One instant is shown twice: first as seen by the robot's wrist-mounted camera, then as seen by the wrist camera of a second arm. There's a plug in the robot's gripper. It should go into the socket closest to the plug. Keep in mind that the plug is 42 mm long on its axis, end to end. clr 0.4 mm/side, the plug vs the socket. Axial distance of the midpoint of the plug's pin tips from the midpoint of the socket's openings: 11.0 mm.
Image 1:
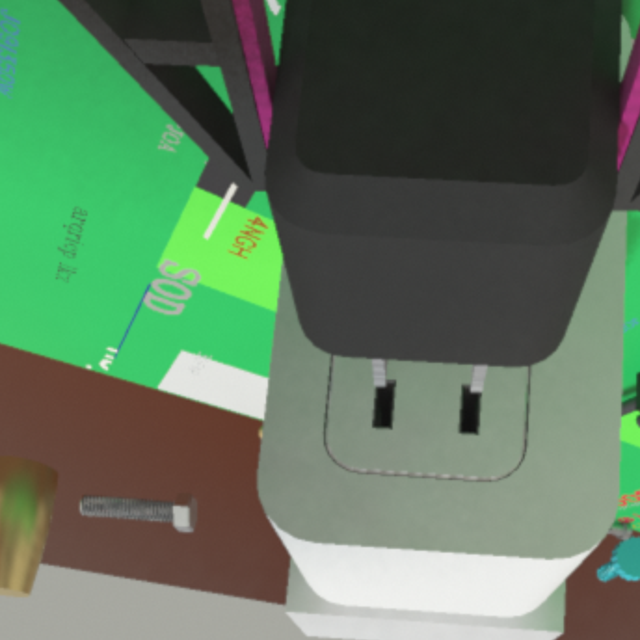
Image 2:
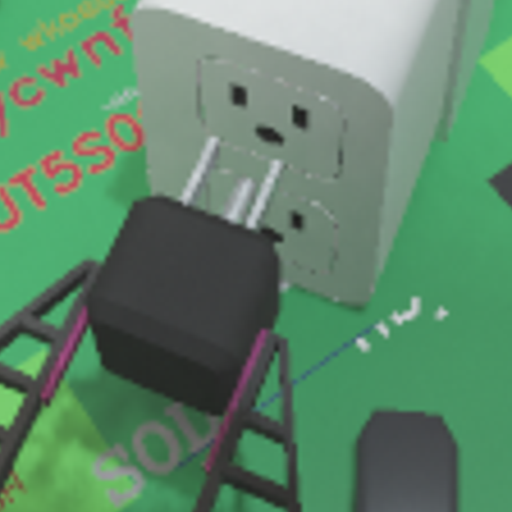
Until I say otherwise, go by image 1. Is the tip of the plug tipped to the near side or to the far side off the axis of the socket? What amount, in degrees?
0°
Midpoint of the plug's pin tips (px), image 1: [432, 332]
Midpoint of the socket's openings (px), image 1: [429, 374]
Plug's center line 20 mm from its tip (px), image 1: [438, 231]
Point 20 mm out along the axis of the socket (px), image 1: [434, 294]
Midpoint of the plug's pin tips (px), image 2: [247, 168]
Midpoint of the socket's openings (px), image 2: [269, 120]
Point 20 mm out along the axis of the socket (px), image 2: [229, 208]
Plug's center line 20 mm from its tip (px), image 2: [205, 261]
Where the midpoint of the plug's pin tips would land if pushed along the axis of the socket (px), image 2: [269, 120]
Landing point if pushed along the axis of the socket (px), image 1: [429, 372]
